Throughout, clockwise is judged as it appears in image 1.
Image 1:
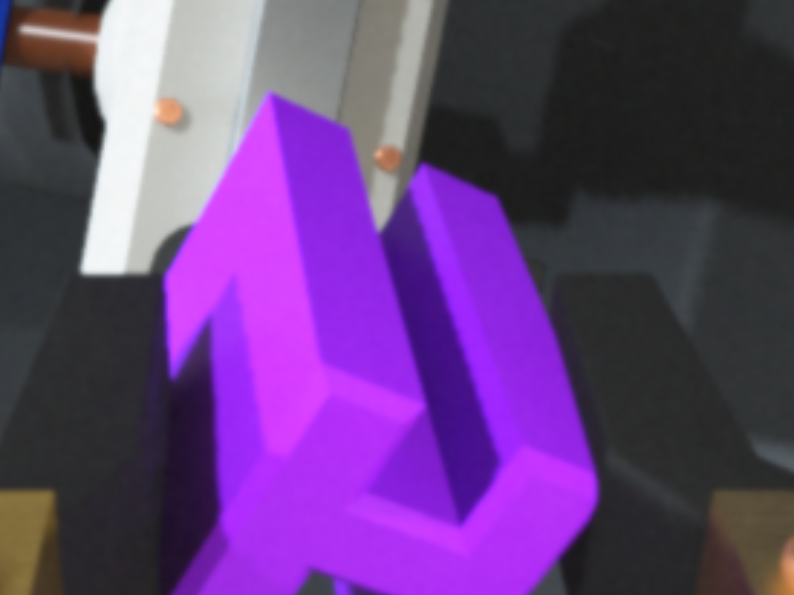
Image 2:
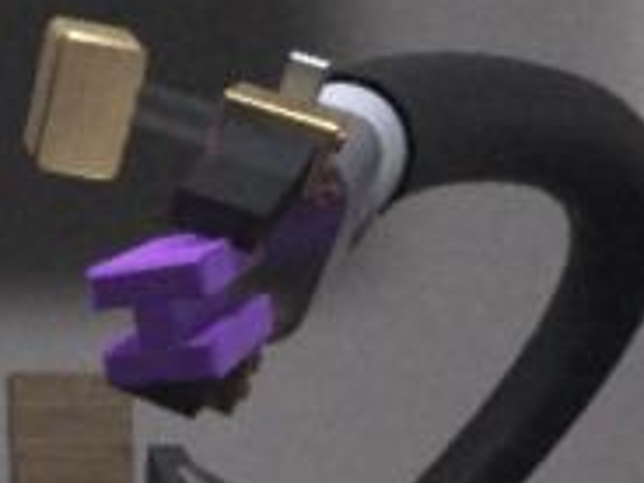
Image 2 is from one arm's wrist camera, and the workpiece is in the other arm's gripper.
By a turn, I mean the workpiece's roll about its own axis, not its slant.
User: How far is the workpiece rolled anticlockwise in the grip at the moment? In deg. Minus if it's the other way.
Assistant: -28.4
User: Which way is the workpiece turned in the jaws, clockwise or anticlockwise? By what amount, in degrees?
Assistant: 28.4 degrees clockwise
